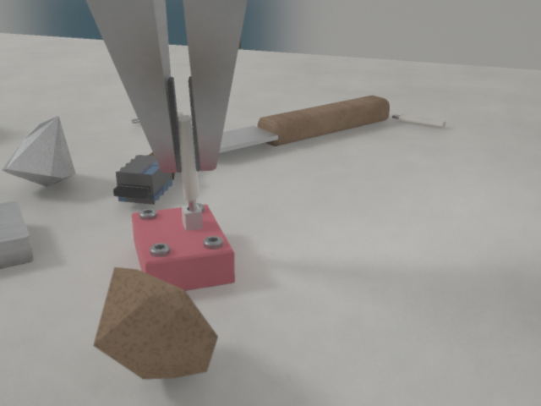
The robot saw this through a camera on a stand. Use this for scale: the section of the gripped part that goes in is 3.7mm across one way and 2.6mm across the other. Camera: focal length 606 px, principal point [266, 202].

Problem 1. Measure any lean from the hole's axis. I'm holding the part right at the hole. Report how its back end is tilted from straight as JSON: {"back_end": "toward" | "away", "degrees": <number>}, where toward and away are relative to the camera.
{"back_end": "toward", "degrees": 3}
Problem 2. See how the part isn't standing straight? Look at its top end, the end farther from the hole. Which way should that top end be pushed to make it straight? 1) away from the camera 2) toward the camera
1
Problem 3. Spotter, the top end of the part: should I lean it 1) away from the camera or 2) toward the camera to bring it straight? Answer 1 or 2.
1
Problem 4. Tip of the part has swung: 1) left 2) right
2
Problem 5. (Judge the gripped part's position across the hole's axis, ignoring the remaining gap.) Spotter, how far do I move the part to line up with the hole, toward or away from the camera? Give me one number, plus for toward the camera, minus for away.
-1.3 mm
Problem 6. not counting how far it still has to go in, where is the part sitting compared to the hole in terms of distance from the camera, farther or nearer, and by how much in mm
nearer, 1.3 mm
